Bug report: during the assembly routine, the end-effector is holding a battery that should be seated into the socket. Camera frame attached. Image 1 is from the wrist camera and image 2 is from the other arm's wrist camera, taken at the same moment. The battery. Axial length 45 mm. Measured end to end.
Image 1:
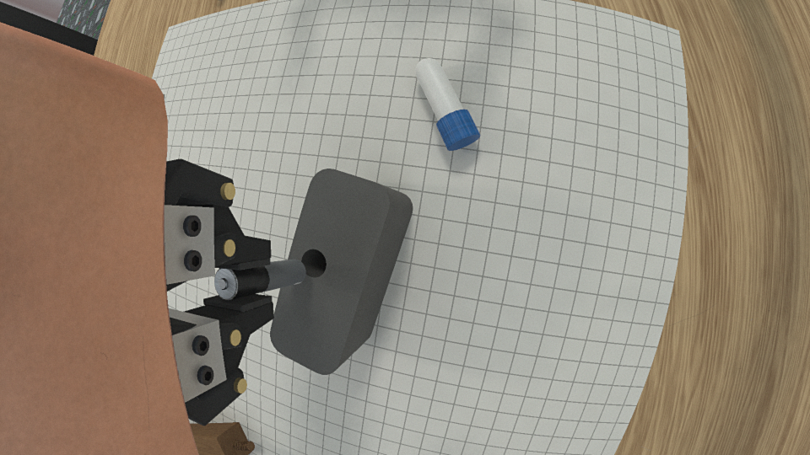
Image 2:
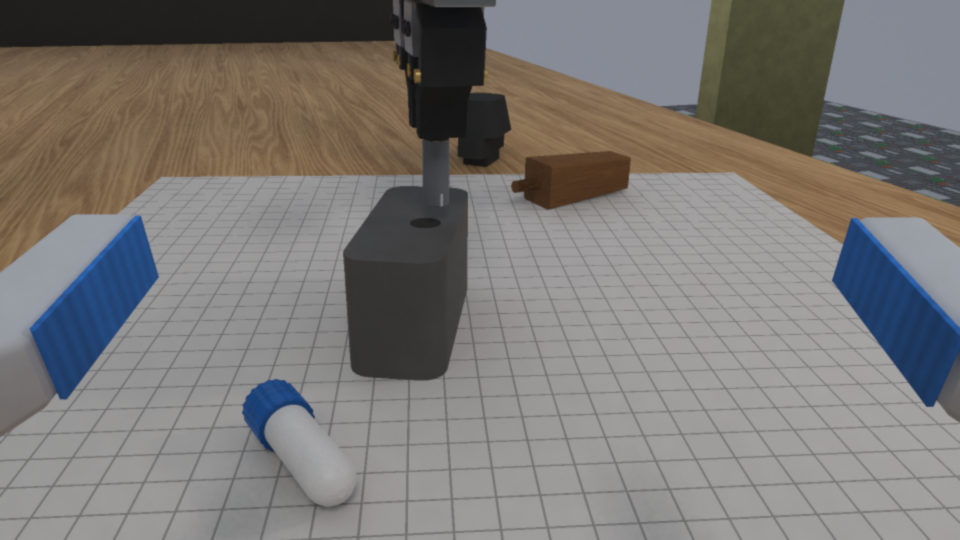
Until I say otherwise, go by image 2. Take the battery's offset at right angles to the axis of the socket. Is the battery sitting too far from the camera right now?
Yes
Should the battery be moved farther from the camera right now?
No
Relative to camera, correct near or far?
Near
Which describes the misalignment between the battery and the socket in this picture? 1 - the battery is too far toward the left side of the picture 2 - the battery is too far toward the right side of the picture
2
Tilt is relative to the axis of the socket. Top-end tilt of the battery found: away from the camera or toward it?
The top end is tilted 2° toward the camera.
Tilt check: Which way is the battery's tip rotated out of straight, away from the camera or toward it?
The tip is rotated 2° away from the camera.
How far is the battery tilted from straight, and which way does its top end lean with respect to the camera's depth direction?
2 degrees, top end toward the camera
